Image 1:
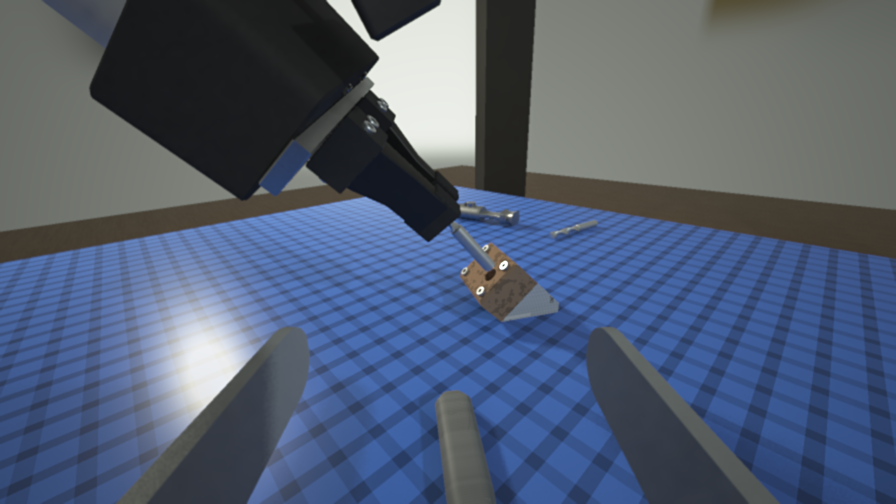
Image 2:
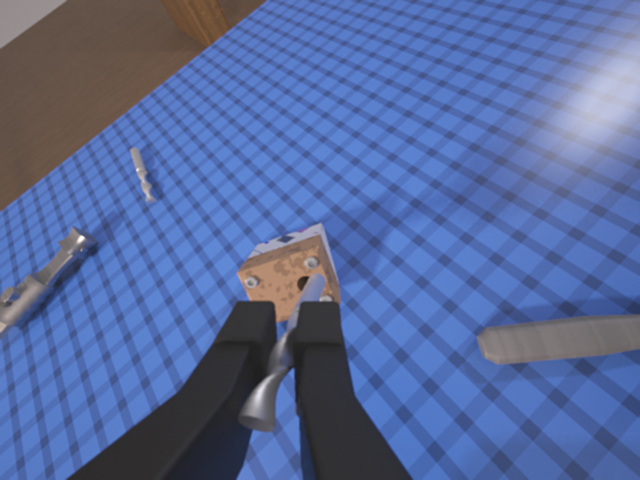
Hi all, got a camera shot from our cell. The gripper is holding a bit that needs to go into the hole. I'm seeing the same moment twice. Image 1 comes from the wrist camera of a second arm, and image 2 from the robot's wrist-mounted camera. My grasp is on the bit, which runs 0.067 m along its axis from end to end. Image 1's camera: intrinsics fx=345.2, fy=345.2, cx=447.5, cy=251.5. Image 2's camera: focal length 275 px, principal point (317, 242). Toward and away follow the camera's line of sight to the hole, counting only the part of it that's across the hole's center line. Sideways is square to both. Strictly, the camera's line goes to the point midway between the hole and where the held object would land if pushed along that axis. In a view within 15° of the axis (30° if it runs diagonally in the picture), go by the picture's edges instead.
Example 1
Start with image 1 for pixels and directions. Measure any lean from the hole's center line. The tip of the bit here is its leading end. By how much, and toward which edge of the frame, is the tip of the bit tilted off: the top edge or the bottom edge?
6° toward the bottom edge

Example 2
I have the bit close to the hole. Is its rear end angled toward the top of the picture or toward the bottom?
Top

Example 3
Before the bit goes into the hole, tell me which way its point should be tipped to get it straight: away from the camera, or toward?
Away

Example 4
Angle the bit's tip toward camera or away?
away

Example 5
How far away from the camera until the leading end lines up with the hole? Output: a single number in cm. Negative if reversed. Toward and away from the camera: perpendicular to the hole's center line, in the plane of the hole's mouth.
0.7

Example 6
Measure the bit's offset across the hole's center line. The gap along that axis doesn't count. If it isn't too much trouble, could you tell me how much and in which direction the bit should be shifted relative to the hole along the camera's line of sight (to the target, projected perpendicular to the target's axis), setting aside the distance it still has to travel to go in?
7 mm away from the camera

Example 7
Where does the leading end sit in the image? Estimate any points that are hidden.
(490, 267)

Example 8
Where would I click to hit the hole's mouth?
(490, 274)

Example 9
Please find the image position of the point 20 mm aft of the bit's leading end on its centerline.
(467, 242)

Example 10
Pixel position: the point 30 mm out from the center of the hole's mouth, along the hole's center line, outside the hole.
(454, 243)

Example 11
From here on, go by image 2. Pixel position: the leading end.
(317, 280)

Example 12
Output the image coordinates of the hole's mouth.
(306, 284)

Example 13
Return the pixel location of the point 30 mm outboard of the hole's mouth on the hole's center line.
(299, 324)

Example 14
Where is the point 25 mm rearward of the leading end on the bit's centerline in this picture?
(304, 310)

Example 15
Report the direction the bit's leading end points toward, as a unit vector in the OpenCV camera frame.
[0.17, -0.26, 0.95]

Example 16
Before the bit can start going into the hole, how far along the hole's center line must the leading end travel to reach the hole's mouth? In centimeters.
0.7 cm

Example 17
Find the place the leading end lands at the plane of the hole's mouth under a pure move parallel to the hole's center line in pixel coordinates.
(318, 273)

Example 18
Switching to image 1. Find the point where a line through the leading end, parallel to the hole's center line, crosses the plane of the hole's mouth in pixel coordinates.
(499, 275)
